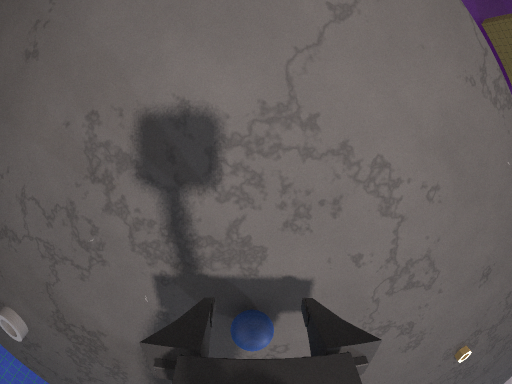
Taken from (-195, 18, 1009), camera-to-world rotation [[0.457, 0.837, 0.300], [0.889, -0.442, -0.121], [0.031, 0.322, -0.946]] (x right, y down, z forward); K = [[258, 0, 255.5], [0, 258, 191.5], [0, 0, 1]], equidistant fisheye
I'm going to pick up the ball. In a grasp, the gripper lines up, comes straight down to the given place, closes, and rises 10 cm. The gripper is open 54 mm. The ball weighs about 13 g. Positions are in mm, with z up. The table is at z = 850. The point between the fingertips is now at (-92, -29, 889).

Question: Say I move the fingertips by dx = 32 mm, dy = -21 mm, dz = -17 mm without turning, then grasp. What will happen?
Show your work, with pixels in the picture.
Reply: Open fingertips: (216, 322) and (287, 322)
Their height above the table: 22 mm
Way in: clear.
The fingers overlap it by 10 mm from their tips.
They meet a corner or a slope.
That's too steep for friction to hold.
Answer: It slips out as the fingers close.

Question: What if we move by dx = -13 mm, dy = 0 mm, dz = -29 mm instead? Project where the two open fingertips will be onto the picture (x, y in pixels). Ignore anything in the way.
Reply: (209, 262) and (287, 264)

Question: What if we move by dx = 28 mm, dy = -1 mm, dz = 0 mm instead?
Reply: (235, 328) and (313, 327)
